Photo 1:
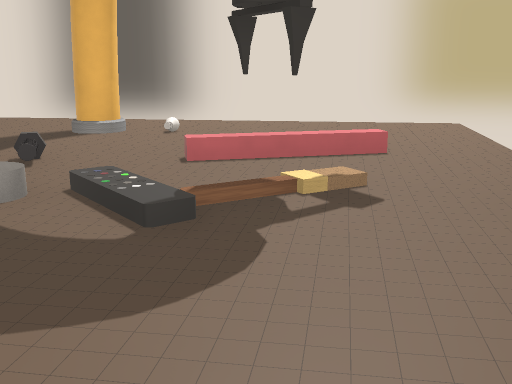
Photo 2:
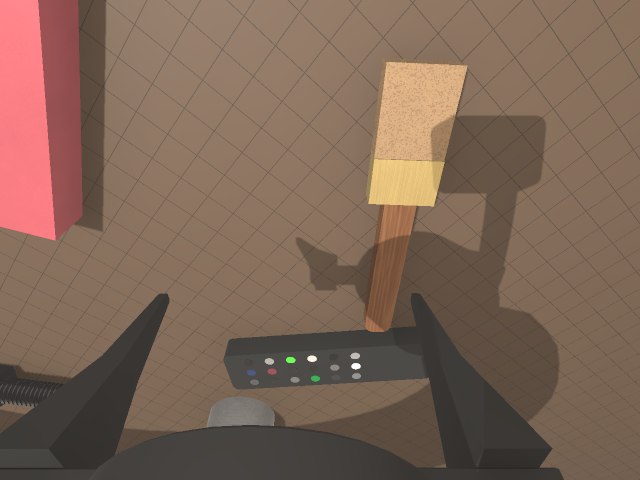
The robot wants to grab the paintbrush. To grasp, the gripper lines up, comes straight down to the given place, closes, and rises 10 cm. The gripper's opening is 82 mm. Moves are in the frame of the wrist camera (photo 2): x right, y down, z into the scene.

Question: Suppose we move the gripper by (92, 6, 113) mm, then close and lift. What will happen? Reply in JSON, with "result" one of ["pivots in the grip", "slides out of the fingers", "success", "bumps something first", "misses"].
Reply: {"result": "bumps something first"}

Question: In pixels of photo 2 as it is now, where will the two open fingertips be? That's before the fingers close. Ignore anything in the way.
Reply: (383, 278) and (509, 278)

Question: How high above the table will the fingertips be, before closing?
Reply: 9 mm

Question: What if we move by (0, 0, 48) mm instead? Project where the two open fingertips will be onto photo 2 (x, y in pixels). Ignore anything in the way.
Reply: (211, 280) and (385, 280)

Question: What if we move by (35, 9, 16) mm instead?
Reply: (277, 313) and (492, 313)

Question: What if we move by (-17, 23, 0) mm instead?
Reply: (117, 363) and (359, 363)

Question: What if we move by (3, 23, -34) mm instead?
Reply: (121, 412) and (457, 412)

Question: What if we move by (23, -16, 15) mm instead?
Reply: (246, 249) and (462, 249)

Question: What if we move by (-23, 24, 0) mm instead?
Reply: (100, 368) and (342, 368)

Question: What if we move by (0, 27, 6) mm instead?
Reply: (175, 371) and (407, 371)
